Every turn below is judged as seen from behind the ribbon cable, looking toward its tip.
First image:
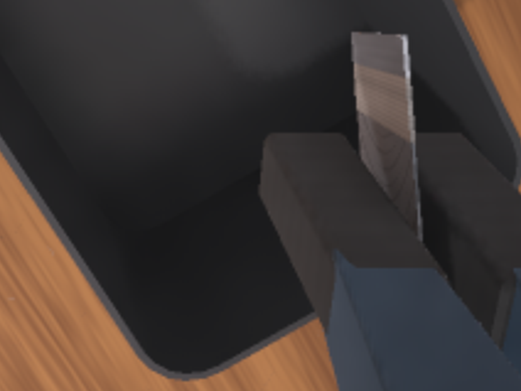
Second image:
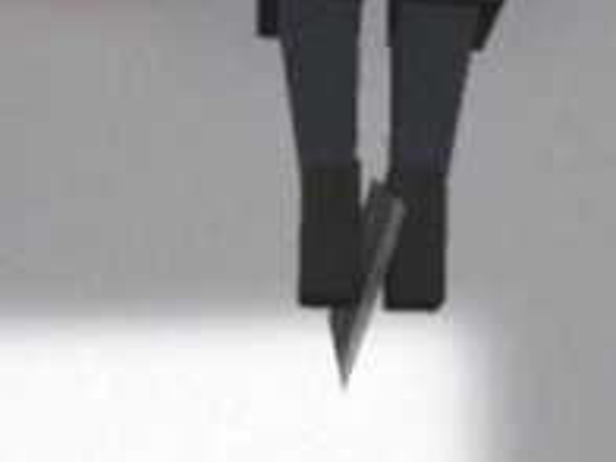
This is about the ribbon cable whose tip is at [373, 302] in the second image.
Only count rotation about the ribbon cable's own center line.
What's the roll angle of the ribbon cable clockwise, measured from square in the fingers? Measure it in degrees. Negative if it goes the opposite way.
-15
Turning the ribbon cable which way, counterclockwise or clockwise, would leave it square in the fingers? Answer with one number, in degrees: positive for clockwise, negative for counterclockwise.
15
